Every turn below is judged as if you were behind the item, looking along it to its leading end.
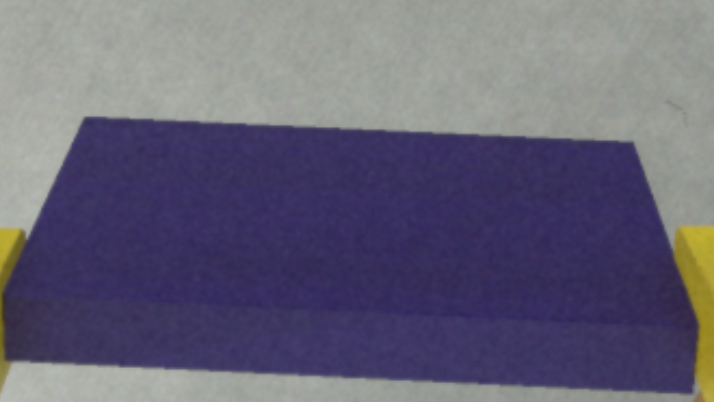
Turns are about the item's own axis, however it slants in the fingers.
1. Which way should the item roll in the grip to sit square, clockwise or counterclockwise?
counterclockwise
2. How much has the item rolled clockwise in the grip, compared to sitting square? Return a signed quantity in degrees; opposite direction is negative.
3
